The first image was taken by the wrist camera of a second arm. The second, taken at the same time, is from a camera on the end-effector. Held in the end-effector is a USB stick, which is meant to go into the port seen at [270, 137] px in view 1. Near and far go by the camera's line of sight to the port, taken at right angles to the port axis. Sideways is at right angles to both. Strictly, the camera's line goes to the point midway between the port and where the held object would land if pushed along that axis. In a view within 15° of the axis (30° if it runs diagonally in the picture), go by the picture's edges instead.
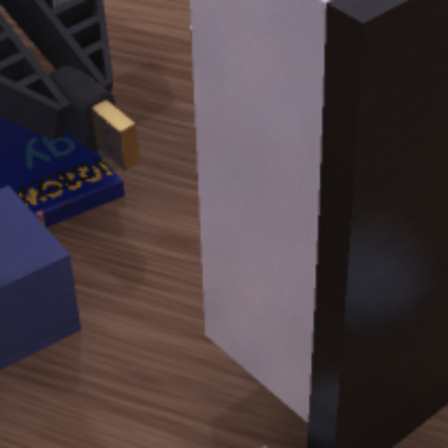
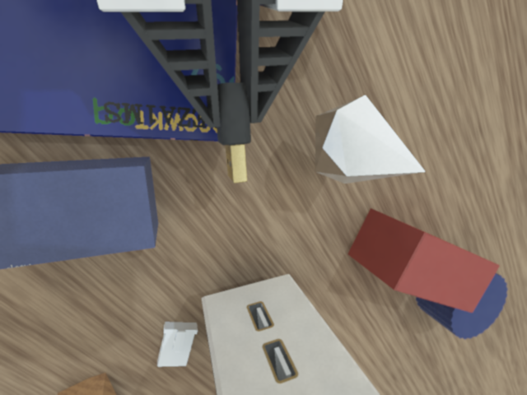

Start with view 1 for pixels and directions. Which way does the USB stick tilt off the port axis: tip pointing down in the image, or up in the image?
down

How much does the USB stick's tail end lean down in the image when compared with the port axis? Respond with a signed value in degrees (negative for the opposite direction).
-1.6

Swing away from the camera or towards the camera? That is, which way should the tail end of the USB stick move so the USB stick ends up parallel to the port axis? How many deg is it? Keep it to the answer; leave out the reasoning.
towards, 1.3°

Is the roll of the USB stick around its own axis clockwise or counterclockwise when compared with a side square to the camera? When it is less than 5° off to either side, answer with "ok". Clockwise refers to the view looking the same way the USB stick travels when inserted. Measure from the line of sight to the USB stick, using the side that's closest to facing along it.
counterclockwise

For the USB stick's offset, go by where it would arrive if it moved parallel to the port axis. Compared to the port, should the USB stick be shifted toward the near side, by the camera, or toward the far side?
Toward the near side, 24 mm.

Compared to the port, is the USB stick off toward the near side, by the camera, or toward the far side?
Toward the far side, 24 mm.

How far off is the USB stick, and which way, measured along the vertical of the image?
19 mm toward the bottom

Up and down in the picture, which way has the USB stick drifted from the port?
Down
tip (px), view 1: [130, 148]
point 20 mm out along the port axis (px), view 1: [202, 91]
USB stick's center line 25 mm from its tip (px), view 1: [72, 98]
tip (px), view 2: [237, 178]
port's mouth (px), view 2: [279, 359]
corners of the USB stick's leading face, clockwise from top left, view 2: [227, 176], [240, 174], [247, 181], [233, 183]
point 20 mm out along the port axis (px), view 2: [273, 301]
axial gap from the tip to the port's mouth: 47 mm
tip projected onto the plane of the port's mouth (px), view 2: [251, 296]
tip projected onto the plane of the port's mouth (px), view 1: [270, 256]

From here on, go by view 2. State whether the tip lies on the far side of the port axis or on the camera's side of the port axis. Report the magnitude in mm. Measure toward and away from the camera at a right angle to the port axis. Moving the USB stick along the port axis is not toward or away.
far side, 30 mm

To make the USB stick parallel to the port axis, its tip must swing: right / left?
right
